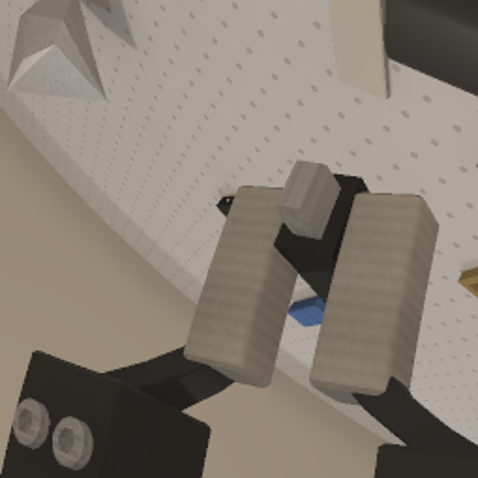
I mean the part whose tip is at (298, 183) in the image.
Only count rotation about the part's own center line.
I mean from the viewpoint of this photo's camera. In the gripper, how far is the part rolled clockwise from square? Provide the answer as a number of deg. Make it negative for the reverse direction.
4
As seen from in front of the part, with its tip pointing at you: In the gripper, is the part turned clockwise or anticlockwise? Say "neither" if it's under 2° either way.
clockwise
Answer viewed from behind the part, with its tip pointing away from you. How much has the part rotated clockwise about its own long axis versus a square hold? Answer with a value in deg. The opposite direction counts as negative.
-4
